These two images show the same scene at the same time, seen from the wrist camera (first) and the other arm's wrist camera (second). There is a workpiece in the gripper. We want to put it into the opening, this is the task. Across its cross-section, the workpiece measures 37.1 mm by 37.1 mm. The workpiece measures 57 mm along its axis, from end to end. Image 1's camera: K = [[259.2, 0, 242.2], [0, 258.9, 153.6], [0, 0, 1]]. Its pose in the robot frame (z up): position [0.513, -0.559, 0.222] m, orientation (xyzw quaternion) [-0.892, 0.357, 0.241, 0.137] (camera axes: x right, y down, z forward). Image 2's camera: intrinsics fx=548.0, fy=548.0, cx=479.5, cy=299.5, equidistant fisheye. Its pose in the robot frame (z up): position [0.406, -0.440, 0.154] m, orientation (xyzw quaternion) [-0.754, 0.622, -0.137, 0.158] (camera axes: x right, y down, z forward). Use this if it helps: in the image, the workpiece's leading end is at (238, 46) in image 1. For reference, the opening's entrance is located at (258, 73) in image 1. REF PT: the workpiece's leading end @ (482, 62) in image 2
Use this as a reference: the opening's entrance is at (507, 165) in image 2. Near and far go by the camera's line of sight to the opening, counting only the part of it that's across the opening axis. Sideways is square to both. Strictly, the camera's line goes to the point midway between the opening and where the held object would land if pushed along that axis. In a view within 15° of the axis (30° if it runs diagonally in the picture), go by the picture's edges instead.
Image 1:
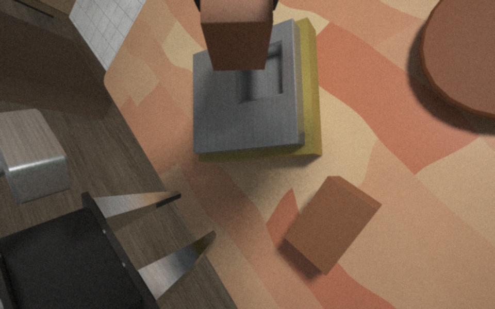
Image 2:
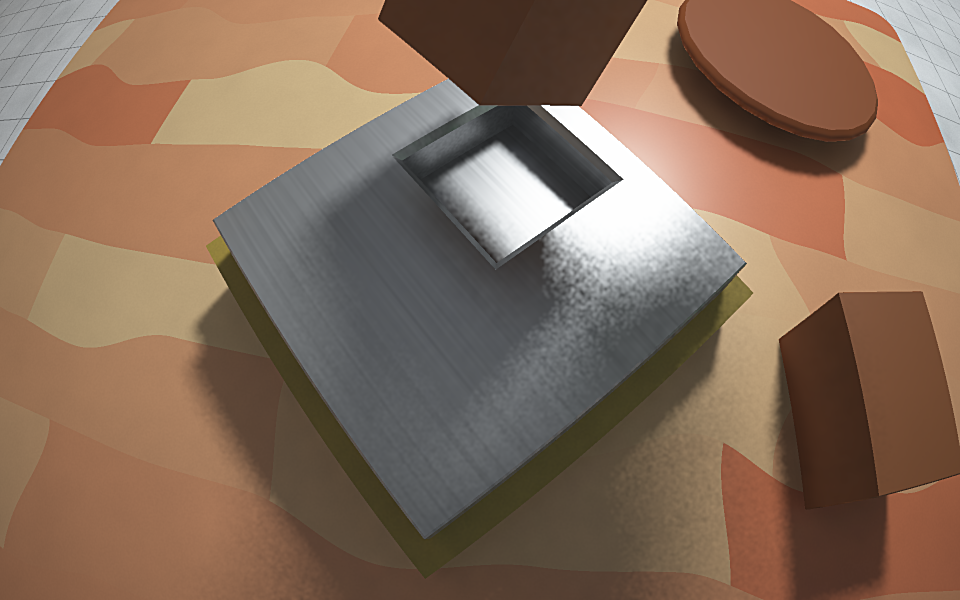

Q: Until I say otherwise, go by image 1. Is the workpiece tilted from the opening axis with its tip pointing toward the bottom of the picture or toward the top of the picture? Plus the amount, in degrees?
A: 21° down
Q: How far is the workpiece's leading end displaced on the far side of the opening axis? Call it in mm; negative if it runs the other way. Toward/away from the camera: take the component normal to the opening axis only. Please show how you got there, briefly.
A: Image 1: tip at (238, 46), opening at (258, 73)
Image 2: tip at (482, 62), opening at (507, 165)
Let g be the gap along the axis, d the offset away from image 1's camera, and s the offset downward in image 1
s ≈ -7.7 mm
In image 1 it looks 22.8 mm out along the axis: 0.58 g + 0.82 d + 0.02 s = 22.8
In image 2 it looks -7.8 mm across the axis (right is positive): -1.0 d = -7.8
Solving: g = 28.5 mm, d = 7.8 mm
Answer: 7.8
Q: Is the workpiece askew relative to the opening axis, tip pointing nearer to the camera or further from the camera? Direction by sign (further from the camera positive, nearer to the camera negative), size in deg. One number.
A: 24
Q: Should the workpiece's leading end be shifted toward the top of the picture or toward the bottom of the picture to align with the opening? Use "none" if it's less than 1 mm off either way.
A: down
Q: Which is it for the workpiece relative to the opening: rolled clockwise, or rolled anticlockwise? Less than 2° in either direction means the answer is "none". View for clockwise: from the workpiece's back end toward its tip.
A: none
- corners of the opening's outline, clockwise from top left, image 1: (236, 56), (279, 43), (281, 92), (237, 101)
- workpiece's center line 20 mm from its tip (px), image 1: (237, 30)
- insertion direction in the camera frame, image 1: [0.53, 0.07, 0.85]
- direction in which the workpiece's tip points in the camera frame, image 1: [0.01, 0.10, 0.99]
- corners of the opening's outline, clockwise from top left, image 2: (401, 155), (515, 91), (613, 178), (496, 259)
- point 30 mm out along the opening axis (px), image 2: (514, 82)
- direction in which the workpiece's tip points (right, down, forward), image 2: [-0.42, 0.65, 0.64]
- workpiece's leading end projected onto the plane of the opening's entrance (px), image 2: (480, 141)
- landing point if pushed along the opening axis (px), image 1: (257, 61)
